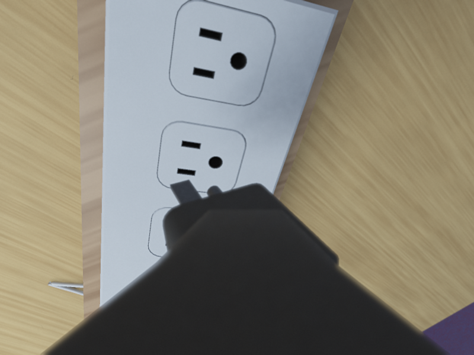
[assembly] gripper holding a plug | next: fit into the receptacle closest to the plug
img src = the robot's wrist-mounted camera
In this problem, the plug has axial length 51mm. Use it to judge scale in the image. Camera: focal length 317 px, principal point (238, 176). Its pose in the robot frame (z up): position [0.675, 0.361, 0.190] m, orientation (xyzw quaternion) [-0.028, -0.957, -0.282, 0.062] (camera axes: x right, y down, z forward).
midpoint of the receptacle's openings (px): (201, 160)
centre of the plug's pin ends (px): (196, 195)
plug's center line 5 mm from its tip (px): (201, 203)
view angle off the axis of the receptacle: 30°
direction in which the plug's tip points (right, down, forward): [-0.45, -0.46, 0.77]
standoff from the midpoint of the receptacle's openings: 26.1 mm
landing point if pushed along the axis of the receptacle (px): (195, 157)
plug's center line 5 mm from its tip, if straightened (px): (196, 204)
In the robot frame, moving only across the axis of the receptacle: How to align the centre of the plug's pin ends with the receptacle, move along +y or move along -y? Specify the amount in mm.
1.7 mm +y
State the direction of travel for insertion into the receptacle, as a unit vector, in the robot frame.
[0.00, 0.00, -1.00]
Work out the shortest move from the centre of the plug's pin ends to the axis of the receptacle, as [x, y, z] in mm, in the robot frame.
[-2.4, 1.7, 0.0]
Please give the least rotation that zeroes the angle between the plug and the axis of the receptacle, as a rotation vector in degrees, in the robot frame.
[-2, 19, 0]
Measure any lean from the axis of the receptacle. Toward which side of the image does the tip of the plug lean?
Left
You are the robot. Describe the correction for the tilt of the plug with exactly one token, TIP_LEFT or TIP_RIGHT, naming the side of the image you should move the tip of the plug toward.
TIP_RIGHT
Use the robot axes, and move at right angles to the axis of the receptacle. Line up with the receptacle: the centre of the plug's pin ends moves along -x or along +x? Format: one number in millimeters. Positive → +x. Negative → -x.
-2.4
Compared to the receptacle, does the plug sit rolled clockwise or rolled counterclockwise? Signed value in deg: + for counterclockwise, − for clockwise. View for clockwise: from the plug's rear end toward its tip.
14
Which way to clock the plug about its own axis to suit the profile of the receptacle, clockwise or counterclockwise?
clockwise
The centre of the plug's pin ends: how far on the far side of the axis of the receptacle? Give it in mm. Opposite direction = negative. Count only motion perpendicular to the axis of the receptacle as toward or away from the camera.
-1.6
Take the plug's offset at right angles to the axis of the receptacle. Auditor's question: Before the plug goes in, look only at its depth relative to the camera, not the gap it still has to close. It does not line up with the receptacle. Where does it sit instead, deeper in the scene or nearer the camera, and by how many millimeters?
Nearer the camera, 1.6 mm
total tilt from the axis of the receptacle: 19°
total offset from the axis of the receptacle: 2.9 mm
